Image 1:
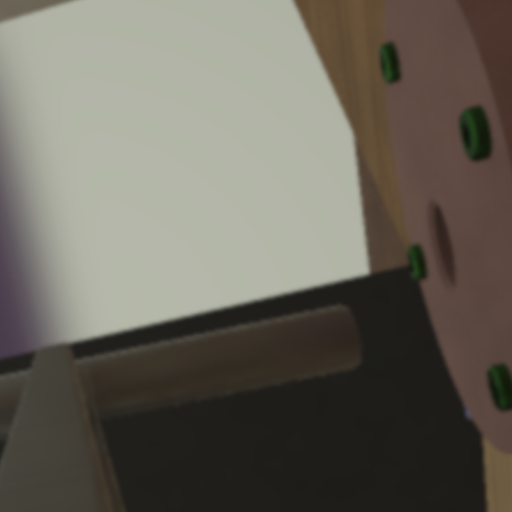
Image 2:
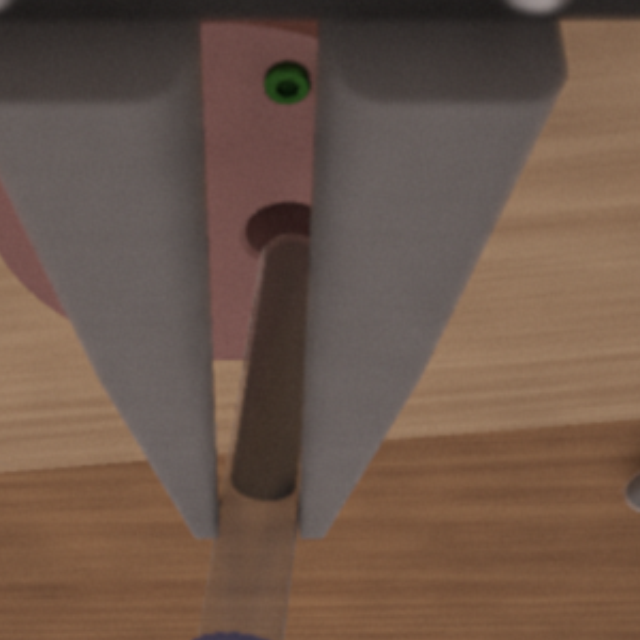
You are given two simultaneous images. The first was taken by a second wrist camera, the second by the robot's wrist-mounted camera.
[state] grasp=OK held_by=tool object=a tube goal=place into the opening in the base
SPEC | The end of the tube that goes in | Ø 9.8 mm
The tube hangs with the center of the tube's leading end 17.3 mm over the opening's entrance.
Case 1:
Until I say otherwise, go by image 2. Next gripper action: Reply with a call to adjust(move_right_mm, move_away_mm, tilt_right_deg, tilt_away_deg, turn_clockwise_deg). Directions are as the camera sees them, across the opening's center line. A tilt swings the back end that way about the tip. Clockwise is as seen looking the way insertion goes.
adjust(-1.0, 14.8, 6, 6, 0)
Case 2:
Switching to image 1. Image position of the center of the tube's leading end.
[351, 335]
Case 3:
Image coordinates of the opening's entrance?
[441, 246]
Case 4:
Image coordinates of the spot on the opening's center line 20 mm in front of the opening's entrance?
[314, 275]
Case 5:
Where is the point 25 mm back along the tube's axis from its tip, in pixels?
[190, 369]
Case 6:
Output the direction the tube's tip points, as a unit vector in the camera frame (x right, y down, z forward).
[0.98, -0.20, -0.06]
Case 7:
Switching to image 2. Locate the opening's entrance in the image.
[288, 235]
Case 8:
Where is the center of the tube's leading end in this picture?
[294, 257]
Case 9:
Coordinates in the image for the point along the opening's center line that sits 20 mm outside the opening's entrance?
[289, 336]
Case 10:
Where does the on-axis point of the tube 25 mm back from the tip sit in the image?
[276, 389]
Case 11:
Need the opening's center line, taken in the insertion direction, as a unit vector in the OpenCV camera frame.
[0.00, -0.86, 0.51]
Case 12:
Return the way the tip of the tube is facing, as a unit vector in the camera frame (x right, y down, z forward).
[0.11, -0.80, 0.59]
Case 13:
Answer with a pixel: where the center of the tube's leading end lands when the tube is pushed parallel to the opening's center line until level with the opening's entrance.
[293, 168]
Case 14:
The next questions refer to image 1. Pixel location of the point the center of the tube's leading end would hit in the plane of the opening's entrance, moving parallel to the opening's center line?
[470, 310]
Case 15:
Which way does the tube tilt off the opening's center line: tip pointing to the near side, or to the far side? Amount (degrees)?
9 degrees to the far side
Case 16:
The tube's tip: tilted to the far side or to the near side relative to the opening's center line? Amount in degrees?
9 degrees to the far side
